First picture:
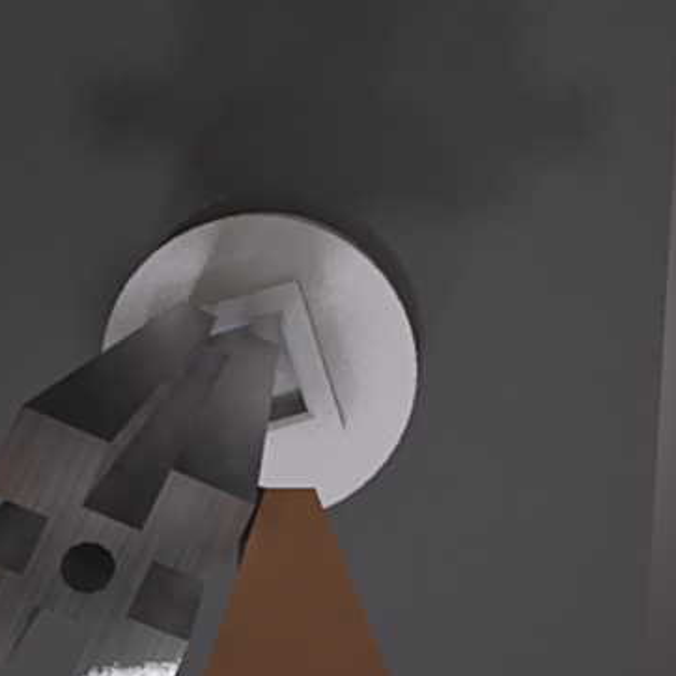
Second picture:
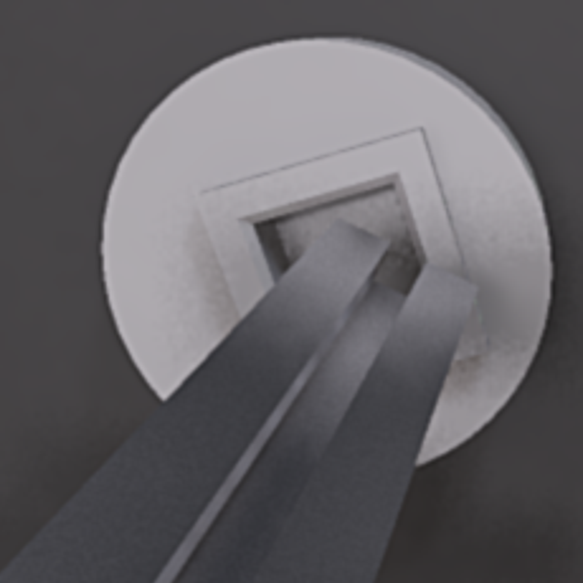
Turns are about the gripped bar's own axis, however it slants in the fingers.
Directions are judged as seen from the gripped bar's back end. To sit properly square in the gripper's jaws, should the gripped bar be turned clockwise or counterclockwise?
counterclockwise
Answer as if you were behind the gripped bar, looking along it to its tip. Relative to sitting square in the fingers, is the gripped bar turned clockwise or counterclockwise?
clockwise
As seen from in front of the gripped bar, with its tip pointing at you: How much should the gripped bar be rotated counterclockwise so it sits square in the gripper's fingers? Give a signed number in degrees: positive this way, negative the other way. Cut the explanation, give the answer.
-24
